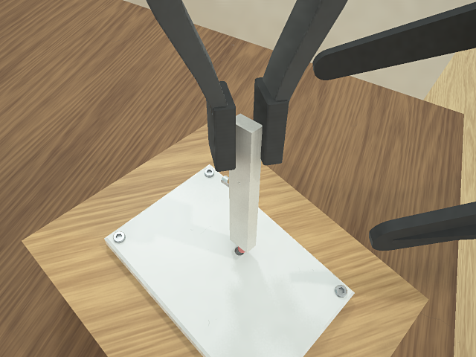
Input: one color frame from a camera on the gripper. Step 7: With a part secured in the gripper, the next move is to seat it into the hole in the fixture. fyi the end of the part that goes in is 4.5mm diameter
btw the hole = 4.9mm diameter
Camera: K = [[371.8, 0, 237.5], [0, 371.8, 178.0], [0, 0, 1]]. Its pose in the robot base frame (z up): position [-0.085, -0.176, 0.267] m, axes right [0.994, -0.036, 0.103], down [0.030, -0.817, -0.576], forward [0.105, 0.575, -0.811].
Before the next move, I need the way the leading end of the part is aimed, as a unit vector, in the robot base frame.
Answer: [0.08, -0.22, -0.97]

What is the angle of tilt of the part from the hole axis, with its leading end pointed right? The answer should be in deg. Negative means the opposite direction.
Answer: 8

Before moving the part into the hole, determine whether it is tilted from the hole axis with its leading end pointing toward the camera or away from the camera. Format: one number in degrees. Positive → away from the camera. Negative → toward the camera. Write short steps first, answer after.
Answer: Leading end at (242, 249)
50 mm back along its center line: (244, 175)
If it were straight, that would be at (256, 196)
The difference has a component of 18.7 px away from the camera
At about 2.02 px/mm, that's 18.7 / 2.02 = 9.3 mm
Its top leans asin(9.3 / 50) = 11° that way, so its leading end points toward the camera
Final answer: -11

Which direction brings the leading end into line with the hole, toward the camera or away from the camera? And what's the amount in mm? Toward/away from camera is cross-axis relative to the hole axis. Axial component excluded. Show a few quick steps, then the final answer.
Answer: Leading end at (242, 249), hole at (239, 251)
Gap along the axis ≈ 1.1 mm
Pushed straight in, it lands at (242, 250)
Its miss has a component of 1.4 px away from the camera
Scale that way ≈ 1.82 px/mm
Offset = 1.4 / 1.82 = 0.8 mm
Final answer: toward, 0.8 mm

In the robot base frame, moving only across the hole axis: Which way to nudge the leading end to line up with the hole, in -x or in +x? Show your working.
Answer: Move right ≈ -1.3 mm, along [0.96, -0.27, 0.00]
Move away from the camera ≈ -0.8 mm, along [0.27, 0.96, 0.00]
x: -1.3 × 0.96 + -0.8 × 0.27 = -1.5 mm
Final answer: -x

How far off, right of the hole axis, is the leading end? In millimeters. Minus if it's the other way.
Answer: 1.3

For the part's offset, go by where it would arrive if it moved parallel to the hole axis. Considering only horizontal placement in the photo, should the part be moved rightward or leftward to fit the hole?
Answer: It should be moved leftward.

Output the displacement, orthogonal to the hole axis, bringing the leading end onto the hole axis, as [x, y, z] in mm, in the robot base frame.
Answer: [-1.5, -0.4, 0.0]

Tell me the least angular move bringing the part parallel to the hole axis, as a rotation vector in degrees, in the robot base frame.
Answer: [12, 5, 0]
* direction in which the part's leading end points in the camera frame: [-0.01, 0.74, 0.67]
